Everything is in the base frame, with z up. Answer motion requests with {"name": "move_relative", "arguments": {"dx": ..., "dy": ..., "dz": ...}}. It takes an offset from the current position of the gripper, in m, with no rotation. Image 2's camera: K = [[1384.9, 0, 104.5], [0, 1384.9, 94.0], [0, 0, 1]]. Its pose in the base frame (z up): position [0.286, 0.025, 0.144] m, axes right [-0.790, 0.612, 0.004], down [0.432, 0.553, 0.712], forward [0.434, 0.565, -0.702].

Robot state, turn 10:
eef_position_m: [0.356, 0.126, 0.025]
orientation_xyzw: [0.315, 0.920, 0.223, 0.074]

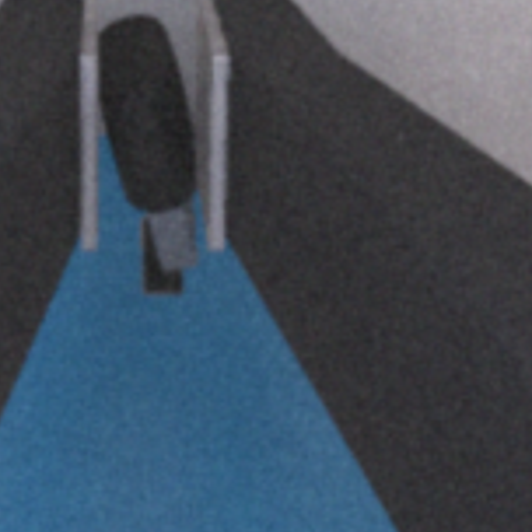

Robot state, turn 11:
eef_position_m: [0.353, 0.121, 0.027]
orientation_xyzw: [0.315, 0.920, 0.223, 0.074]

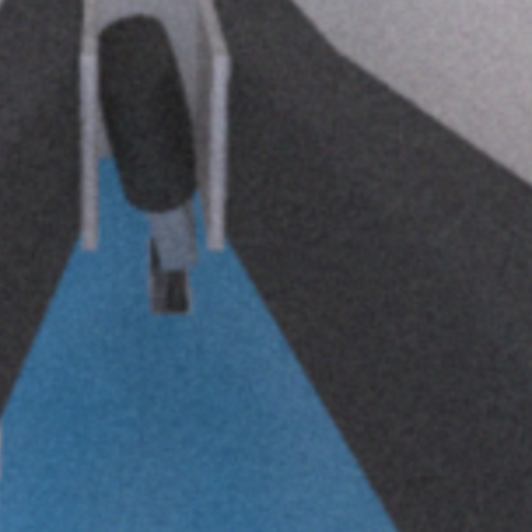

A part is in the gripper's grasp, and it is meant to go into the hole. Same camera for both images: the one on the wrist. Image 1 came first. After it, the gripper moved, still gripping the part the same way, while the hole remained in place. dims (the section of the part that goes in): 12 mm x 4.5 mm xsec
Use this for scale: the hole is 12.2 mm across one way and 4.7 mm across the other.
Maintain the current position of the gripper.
{"name": "move_relative", "arguments": {"dx": 0.000, "dy": 0.000, "dz": 0.000}}
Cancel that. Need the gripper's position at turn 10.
[0.356, 0.126, 0.025]
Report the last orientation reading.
[0.315, 0.920, 0.223, 0.074]
